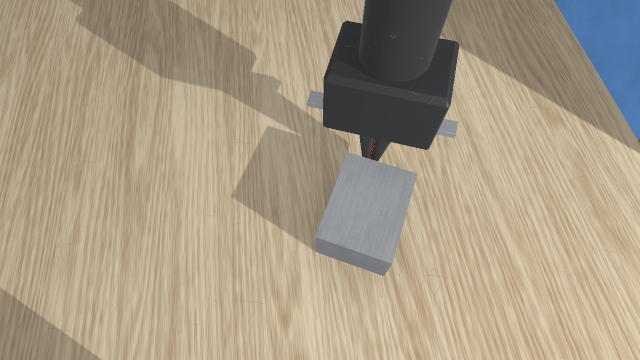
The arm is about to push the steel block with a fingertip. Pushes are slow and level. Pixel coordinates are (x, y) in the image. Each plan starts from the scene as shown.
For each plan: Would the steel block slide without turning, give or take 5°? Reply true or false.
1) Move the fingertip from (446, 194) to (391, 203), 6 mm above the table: false
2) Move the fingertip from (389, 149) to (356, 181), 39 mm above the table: false
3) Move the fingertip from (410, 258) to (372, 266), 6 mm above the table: false
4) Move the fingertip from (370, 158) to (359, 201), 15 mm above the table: false
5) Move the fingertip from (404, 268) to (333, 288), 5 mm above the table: false
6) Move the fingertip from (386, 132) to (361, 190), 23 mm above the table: false
